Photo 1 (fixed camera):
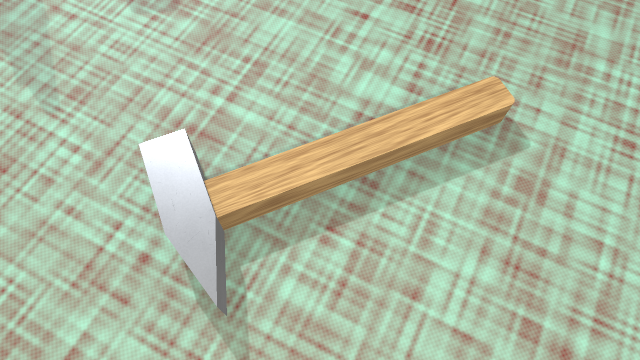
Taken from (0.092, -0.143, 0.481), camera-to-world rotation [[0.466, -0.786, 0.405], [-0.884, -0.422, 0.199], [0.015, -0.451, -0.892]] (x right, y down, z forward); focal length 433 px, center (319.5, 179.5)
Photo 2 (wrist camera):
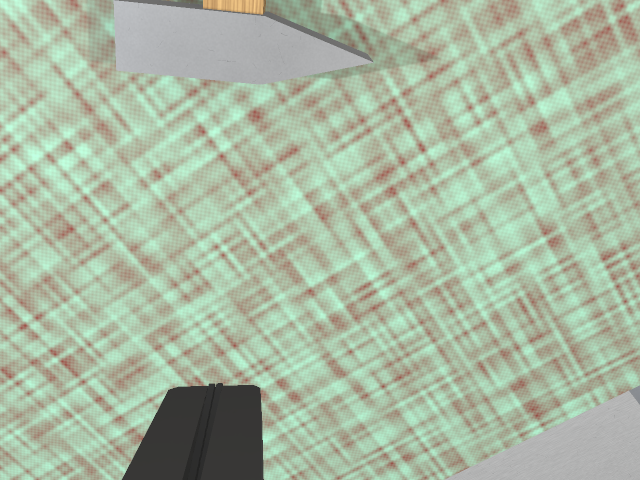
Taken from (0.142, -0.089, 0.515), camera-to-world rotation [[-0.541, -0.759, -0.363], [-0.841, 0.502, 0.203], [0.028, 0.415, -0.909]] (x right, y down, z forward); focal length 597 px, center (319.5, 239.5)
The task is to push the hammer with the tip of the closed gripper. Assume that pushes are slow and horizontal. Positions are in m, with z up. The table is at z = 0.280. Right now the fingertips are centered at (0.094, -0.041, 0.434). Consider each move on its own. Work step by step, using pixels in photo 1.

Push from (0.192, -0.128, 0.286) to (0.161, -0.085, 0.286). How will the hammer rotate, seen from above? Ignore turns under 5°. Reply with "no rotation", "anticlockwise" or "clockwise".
Center of mass: (209, 199)
Path: (380, 185) to (275, 198)
Looking along the push, its line passes 0.001 m left of the center of mass.
The fingertip meets that side 75° from head-on, so it slides along it, and the force ends up right of the center of mass.
That turns it counterclockwise.
Answer: anticlockwise

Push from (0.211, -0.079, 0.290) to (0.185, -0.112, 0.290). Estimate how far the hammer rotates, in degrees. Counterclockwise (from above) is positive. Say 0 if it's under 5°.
Center of mass: (209, 199)
Path: (311, 115) to (345, 179)
Looking along the push, its line passes 0.065 m left of the center of mass.
Pushing on the left turns it clockwise.
Answer: -23

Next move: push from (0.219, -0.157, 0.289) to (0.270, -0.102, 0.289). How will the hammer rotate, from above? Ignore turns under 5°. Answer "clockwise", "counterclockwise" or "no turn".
Center of mass: (209, 199)
Path: (453, 165) to (395, 58)
Looking along the push, its line passes 0.121 m right of the center of mass.
Pushing on the right turns it counterclockwise.
Answer: counterclockwise

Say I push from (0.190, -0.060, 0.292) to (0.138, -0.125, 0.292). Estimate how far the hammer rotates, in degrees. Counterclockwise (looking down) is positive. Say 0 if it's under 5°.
Center of mass: (209, 199)
Path: (261, 127) to (326, 273)
Looking along the push, its line passes 0.037 m left of the center of mass.
Pushing on the left turns it clockwise.
Answer: -58
